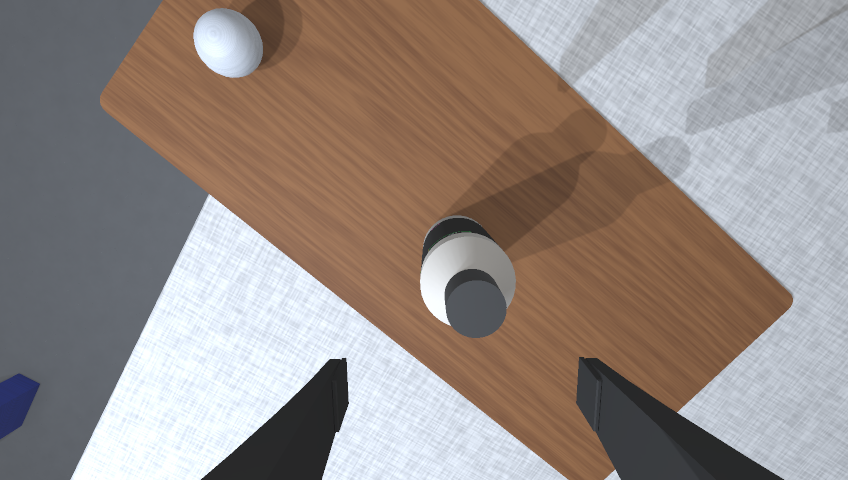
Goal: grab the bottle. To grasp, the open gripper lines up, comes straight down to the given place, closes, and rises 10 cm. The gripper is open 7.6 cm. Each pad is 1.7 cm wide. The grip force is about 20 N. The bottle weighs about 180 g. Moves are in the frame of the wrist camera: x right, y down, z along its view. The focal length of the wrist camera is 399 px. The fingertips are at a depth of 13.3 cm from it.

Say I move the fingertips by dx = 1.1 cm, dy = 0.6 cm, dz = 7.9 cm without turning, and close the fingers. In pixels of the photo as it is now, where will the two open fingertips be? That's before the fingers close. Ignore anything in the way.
(397, 339) and (541, 338)

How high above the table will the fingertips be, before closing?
11.5 cm

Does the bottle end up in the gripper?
No

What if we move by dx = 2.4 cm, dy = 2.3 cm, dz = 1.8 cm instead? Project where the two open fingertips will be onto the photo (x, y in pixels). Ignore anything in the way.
(419, 424) and (620, 424)

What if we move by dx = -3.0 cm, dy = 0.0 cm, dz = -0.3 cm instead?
(253, 384) and (487, 383)

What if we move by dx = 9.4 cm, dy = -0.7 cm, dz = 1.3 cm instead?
(611, 350) and (822, 349)

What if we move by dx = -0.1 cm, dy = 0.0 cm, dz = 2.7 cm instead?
(359, 357) and (549, 356)

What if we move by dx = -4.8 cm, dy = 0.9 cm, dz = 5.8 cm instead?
(270, 356) and (429, 355)

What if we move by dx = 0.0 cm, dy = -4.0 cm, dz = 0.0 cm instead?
(347, 261) and (577, 259)

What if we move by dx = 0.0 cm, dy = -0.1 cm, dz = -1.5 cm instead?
(339, 395) and (597, 394)

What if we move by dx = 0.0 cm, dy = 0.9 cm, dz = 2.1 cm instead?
(358, 384) and (556, 383)
